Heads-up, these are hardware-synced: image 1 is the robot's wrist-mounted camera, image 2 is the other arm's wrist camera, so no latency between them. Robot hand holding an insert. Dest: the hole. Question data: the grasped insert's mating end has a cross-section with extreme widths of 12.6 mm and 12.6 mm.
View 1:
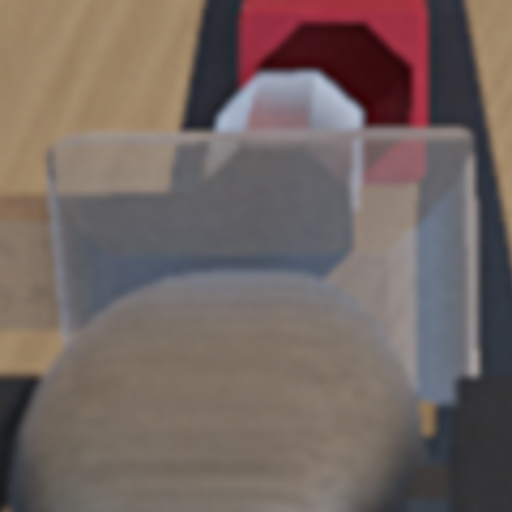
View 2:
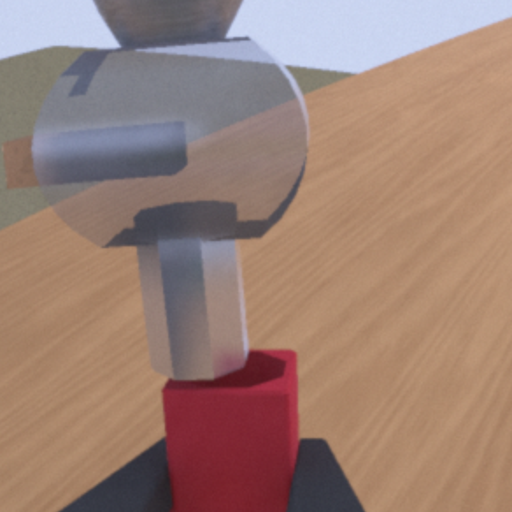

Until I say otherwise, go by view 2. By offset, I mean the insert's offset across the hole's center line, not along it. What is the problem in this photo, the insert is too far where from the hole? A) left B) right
A

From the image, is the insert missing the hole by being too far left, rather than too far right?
Yes

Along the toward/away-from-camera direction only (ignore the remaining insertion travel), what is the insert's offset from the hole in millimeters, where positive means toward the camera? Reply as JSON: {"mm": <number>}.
{"mm": 2.4}

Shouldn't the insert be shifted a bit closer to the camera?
No

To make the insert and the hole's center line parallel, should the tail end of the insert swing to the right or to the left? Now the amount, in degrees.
Right, 3 degrees

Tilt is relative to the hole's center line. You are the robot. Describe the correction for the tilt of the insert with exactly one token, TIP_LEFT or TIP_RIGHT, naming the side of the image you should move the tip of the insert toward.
TIP_LEFT

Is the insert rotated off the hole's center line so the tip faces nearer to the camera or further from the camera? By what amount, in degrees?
Further, 1 degree
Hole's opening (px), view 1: (334, 98)
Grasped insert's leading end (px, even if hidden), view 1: (292, 137)
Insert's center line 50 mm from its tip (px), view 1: (240, 383)
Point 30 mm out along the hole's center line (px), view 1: (332, 210)
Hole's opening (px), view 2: (232, 368)
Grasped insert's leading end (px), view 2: (200, 362)
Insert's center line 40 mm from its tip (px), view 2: (173, 57)
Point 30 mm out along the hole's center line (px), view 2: (225, 148)
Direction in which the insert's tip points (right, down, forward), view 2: [0.04, 0.96, 0.28]
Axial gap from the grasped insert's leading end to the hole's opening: 2.0 mm
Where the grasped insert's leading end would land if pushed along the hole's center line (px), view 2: (201, 376)
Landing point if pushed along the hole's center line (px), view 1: (292, 130)

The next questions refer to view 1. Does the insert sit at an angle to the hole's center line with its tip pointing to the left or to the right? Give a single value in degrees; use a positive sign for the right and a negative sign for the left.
2

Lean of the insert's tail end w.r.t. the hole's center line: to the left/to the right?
Left
